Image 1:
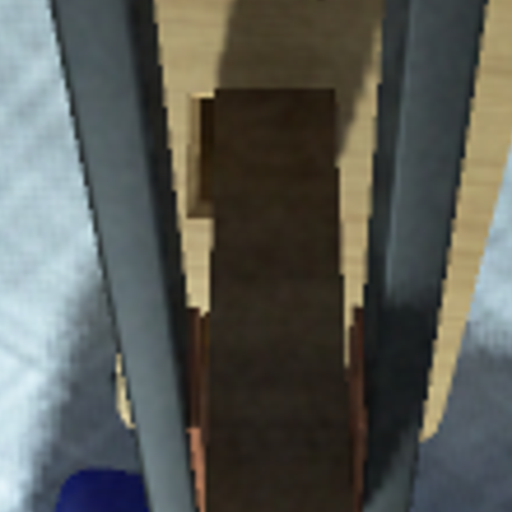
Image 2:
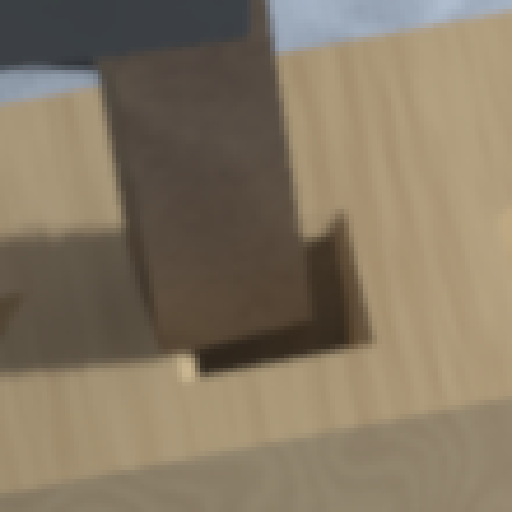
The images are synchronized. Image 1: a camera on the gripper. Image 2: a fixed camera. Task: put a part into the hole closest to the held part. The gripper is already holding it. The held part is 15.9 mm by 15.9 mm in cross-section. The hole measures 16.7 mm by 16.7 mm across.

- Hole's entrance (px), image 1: (259, 162)
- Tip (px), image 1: (275, 138)
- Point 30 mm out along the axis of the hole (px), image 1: (264, 317)
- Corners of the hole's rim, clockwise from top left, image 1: (200, 105), (325, 113), (313, 215), (197, 209)
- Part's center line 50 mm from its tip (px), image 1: (278, 415)
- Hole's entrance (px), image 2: (264, 294)
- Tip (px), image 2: (220, 285)
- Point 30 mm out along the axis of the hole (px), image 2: (231, 87)
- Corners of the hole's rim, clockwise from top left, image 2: (172, 252), (331, 222), (357, 336), (195, 367)
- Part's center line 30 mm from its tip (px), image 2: (188, 83)
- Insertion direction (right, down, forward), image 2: [0.05, 0.70, 0.71]
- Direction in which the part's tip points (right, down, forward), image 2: [0.04, 0.69, 0.73]
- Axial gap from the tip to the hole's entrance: 0.3 mm
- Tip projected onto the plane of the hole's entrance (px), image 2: (220, 288)
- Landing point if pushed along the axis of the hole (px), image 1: (275, 137)

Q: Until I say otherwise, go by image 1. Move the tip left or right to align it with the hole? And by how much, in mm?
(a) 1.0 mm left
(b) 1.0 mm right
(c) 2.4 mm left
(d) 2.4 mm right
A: c

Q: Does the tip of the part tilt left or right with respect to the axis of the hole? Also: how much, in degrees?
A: Right, 1 degree

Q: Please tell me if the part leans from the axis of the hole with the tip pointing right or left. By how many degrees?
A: Right, 1 degree

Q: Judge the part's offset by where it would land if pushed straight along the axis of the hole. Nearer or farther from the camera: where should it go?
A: farther

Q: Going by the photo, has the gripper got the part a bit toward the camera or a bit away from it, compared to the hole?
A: A bit toward the camera, 4.0 mm.

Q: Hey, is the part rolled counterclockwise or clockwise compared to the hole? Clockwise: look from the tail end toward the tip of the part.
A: Counterclockwise
